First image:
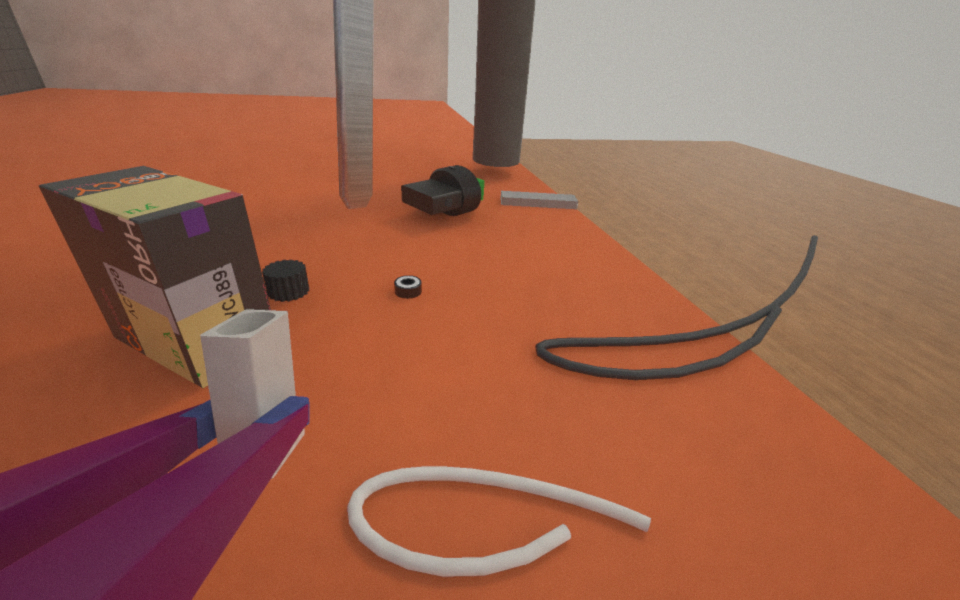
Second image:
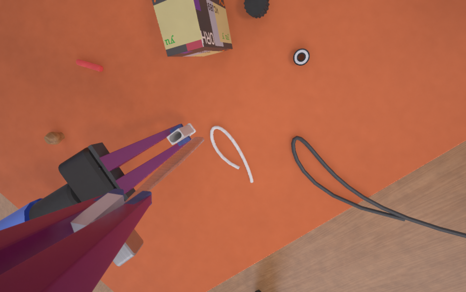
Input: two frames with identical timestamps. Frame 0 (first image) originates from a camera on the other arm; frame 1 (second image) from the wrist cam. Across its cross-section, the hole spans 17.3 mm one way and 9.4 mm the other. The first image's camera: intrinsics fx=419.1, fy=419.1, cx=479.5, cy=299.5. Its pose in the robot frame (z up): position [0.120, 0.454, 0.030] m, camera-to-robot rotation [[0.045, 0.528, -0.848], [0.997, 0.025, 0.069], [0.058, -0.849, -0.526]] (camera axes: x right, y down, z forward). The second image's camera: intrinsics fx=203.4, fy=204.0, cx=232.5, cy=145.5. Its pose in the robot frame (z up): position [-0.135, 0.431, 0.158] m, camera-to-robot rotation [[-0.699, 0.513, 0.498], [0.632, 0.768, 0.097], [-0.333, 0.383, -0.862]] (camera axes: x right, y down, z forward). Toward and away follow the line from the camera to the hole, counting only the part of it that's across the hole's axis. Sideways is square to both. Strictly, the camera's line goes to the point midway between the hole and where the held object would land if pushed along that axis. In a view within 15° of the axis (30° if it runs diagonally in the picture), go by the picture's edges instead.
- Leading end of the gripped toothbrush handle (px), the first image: (356, 207)
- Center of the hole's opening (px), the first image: (247, 322)
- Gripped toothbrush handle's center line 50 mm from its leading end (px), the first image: (353, 20)
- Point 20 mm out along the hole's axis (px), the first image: (237, 244)
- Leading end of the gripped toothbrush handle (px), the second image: (200, 137)
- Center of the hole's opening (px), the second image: (175, 136)
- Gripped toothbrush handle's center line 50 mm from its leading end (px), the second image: (178, 158)
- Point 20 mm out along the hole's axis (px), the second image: (167, 140)
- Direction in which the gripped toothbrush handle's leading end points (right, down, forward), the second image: [0.22, -0.37, 0.90]
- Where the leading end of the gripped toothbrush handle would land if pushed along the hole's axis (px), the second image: (207, 133)
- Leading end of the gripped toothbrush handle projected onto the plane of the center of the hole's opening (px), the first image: (360, 289)
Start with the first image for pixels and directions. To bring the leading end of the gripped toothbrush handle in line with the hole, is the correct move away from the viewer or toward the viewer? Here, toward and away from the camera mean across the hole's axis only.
Toward
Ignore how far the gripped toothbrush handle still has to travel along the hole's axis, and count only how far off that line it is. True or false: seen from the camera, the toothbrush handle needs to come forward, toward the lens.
True
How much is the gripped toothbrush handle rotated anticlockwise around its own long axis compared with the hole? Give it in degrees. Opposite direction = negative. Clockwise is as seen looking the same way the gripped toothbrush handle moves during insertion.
-37.2
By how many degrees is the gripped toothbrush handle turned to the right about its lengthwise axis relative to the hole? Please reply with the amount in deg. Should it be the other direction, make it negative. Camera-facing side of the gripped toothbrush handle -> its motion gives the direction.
-37.2
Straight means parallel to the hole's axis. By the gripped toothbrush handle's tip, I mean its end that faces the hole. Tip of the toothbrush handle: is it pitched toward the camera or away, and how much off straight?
Away, 9.6°
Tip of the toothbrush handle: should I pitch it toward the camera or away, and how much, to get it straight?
Toward, 9.6°
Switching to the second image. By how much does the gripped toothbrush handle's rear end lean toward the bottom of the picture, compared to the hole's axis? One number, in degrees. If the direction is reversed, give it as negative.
5.2
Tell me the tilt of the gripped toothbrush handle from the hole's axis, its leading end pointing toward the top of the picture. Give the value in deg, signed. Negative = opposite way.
5.2
